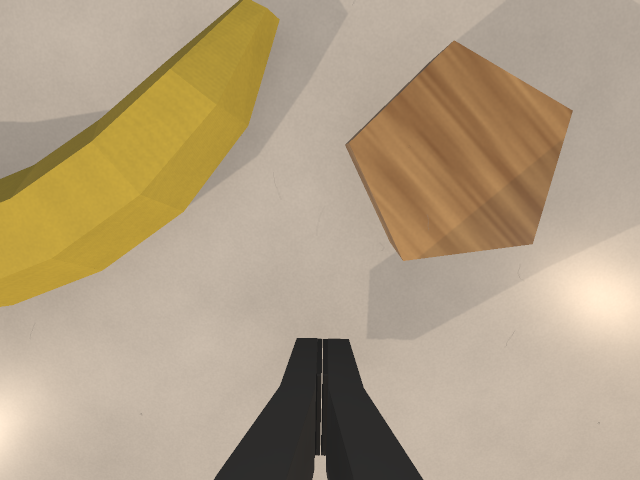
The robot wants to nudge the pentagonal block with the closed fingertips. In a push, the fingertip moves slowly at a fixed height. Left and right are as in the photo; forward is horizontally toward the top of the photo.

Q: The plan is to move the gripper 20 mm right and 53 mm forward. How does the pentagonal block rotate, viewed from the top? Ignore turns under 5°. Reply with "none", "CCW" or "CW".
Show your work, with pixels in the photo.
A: The push goes from (322, 374) to (402, 184).
In the photo, it goes mostly up.
The center of mass is at (448, 162). Projected to the push's height, it's at (453, 162).
The push's line passes left of the center of mass.
Pushing up, left of the center of mass, turns it clockwise.
Answer: CW
